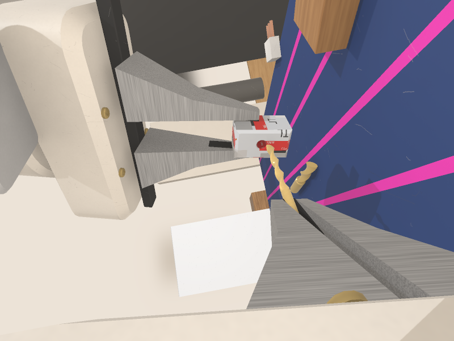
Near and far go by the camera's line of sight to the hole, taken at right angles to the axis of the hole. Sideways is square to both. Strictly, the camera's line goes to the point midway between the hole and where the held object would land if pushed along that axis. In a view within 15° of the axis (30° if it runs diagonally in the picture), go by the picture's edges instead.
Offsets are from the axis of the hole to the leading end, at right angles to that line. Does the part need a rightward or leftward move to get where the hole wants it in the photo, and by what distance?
Leftward, 3.5 mm
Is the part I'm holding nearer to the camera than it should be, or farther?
It's farther than it should be.
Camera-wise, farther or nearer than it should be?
Farther
